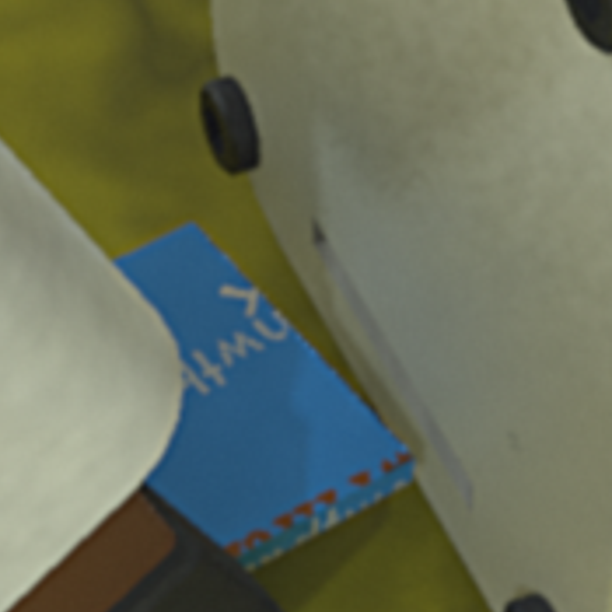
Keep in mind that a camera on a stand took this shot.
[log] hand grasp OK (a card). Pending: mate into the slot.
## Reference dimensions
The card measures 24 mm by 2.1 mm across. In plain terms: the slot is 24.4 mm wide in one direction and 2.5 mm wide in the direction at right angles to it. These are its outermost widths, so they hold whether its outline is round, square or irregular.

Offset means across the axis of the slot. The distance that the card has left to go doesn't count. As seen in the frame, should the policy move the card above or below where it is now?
Below

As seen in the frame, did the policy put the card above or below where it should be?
Above

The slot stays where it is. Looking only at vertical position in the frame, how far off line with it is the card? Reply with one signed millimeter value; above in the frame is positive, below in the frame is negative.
+2.4 mm

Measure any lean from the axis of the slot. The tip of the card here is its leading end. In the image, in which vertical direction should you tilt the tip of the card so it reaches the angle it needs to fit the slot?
Down

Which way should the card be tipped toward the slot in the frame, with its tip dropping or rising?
dropping

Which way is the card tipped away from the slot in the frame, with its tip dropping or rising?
rising

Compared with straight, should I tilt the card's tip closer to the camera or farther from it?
Closer to the camera.

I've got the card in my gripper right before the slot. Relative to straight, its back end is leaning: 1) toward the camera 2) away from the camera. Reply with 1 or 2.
1

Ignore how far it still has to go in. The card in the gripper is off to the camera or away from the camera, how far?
Away from the camera, 3.4 mm.
